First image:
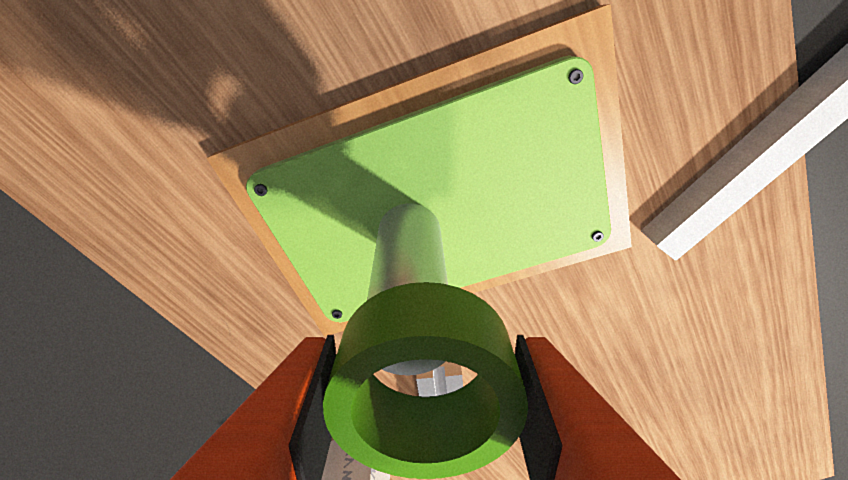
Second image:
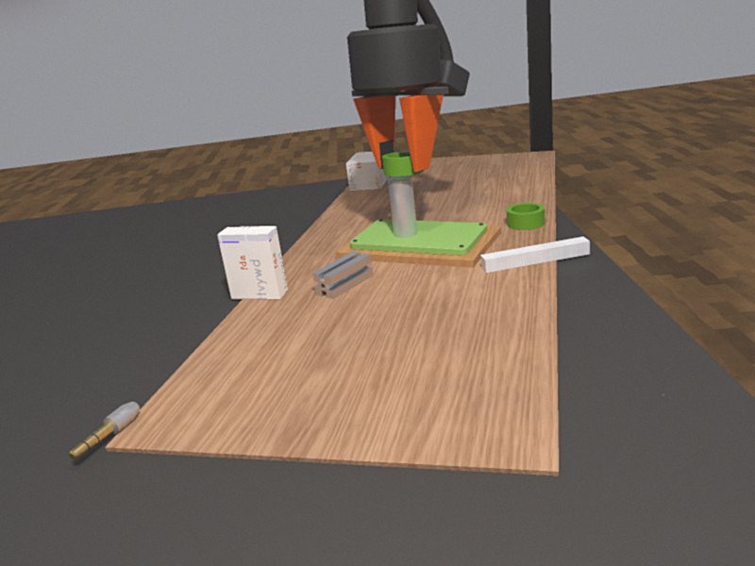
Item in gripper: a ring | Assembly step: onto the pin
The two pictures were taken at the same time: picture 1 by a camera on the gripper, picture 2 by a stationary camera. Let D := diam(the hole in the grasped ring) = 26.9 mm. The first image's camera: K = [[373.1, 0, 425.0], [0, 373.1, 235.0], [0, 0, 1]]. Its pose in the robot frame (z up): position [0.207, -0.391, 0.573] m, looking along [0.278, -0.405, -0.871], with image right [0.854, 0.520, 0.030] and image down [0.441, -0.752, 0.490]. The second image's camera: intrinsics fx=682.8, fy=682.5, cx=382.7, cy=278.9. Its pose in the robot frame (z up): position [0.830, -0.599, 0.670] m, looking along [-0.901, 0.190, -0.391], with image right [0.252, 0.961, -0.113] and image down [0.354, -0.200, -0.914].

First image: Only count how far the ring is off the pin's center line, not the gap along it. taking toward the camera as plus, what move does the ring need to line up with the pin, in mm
-2.2 mm
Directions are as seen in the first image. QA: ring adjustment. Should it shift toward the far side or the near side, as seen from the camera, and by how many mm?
Far side, 2.2 mm
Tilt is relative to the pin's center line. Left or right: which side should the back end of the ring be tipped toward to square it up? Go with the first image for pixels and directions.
Right
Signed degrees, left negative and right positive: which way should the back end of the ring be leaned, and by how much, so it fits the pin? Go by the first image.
+2°
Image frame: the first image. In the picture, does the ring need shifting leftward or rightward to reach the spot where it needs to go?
It needs shifting leftward.
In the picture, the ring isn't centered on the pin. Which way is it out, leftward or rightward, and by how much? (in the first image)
Rightward, 3.9 mm
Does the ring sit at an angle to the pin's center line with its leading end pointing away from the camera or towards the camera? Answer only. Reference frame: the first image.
away
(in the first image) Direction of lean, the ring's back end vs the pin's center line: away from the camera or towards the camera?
towards
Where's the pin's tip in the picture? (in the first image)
(408, 342)
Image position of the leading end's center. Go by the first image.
(425, 352)
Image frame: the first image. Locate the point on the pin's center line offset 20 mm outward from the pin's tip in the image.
(407, 421)
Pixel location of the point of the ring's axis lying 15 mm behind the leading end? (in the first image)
(425, 411)
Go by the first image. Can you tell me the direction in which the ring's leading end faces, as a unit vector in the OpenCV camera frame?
[0.00, -0.43, 0.90]
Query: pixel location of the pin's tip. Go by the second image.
(399, 178)
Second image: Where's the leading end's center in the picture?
(403, 172)
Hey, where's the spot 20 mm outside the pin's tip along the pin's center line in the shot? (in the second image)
(397, 156)
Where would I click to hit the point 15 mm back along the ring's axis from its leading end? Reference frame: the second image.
(402, 155)
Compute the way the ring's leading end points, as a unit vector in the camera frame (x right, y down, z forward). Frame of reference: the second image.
[0.09, 0.94, 0.33]
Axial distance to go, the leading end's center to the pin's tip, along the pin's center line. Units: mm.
5.2 mm
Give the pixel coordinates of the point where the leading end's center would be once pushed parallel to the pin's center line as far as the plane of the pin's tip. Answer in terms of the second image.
(404, 178)
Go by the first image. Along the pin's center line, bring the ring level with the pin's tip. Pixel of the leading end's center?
(424, 335)
